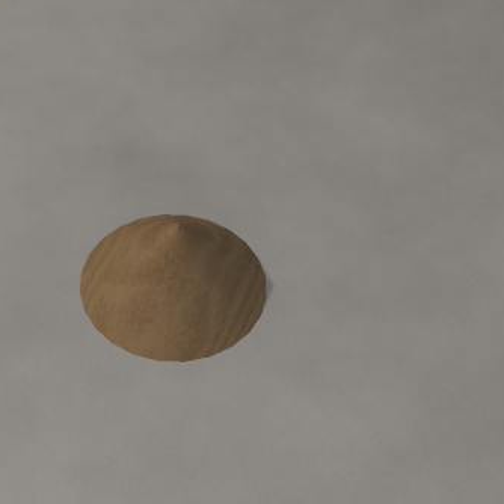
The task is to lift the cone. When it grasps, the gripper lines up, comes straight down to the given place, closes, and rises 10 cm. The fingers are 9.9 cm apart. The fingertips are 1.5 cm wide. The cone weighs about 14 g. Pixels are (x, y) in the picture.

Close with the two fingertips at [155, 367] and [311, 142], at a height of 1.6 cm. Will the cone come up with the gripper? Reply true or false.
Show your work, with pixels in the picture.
Way in: clear.
The fingers overlap it by 0.4 cm from their tips.
They meet a corner or a slope.
That's too steep for friction to hold.
Answer: false
